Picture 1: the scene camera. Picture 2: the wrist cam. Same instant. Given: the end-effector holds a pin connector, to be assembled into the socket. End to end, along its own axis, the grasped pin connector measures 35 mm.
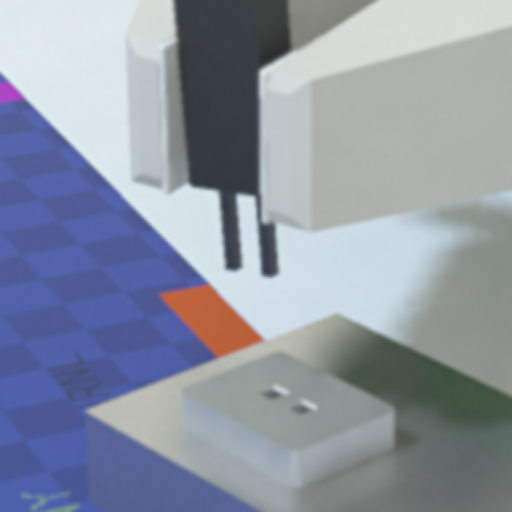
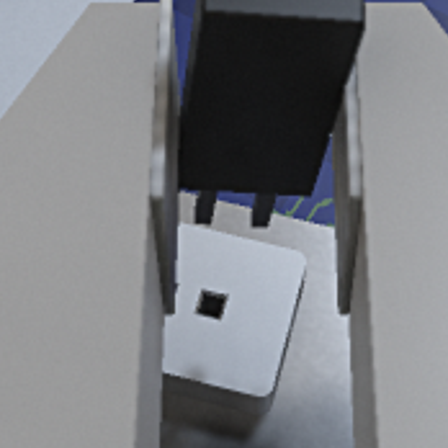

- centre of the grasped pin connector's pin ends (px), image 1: (252, 272)
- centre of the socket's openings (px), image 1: (286, 399)
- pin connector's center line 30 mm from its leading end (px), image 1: (231, 14)
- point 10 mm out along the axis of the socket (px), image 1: (286, 321)
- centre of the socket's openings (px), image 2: (186, 298)
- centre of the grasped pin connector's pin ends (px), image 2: (231, 218)
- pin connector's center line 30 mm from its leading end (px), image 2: (274, 27)
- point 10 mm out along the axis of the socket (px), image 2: (184, 251)
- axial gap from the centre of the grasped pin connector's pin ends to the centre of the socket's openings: 15.4 mm
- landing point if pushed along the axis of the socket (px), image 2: (230, 293)
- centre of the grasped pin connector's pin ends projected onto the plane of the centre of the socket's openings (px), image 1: (253, 392)
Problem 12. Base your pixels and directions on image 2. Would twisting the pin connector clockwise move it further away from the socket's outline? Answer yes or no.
No
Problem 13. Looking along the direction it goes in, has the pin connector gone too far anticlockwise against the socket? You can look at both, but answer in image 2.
Yes
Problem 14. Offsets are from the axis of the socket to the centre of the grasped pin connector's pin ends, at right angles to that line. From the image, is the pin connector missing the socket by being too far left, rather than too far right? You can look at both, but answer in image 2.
No
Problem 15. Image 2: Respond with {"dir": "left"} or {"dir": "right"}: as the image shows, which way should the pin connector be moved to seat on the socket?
{"dir": "left"}
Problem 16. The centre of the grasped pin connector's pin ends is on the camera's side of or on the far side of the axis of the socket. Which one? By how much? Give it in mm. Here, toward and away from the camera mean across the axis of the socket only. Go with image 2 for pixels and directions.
far side, 0.4 mm
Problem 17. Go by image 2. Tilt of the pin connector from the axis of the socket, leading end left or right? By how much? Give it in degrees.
left, 5°
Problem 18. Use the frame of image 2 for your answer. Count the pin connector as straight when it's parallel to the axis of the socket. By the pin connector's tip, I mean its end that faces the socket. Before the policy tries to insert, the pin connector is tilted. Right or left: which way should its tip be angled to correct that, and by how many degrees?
Right, 5 degrees
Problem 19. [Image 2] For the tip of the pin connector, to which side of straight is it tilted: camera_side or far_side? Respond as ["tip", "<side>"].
["tip", "far_side"]
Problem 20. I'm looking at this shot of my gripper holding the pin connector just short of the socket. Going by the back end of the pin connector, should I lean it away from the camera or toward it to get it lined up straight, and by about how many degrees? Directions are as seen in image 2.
Away from the camera, 2°
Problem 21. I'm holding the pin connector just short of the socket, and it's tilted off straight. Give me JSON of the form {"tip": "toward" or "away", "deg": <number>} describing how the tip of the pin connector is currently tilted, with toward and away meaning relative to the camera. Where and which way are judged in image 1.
{"tip": "toward", "deg": 4}
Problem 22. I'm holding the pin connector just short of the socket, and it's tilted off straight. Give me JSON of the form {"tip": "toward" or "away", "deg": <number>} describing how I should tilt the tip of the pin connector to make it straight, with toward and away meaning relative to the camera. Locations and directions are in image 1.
{"tip": "away", "deg": 4}
